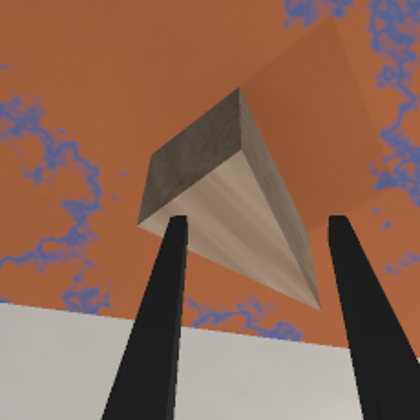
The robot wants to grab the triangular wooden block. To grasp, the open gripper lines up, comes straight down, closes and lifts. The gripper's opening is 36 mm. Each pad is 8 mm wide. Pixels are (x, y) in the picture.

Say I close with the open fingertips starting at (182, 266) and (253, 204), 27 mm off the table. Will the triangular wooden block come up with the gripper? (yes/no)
no
